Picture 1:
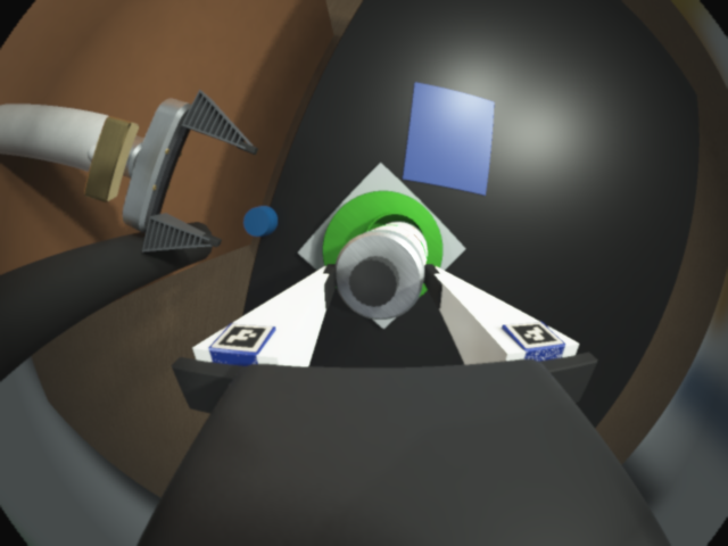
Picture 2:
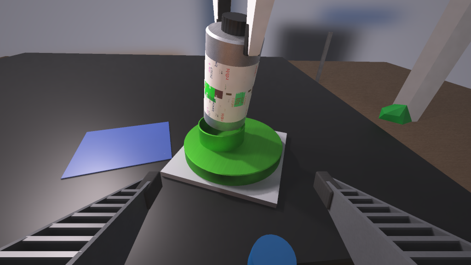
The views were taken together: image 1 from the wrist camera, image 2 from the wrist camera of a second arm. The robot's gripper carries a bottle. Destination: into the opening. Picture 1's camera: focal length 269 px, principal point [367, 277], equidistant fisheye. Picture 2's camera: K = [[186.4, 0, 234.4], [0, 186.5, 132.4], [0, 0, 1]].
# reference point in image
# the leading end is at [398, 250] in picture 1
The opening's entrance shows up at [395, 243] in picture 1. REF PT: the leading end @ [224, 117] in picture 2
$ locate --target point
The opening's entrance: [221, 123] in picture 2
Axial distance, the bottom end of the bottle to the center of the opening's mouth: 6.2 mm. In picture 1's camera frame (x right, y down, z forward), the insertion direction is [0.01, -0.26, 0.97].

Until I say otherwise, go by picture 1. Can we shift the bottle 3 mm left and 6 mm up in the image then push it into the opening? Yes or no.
No. Tilt the bottle's tail end 13.0° right, pivoting on its leading end. Then make that move, and guide it straight in.
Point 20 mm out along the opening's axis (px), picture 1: [397, 246]
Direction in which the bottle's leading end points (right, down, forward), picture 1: [0.24, -0.26, 0.94]
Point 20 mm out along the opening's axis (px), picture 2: [221, 110]
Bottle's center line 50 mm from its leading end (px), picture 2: [228, 85]
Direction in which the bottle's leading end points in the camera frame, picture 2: [-0.14, 0.69, 0.71]
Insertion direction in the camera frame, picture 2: [-0.04, 0.83, 0.56]
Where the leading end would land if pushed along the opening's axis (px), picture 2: [224, 121]
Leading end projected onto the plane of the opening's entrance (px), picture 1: [398, 249]
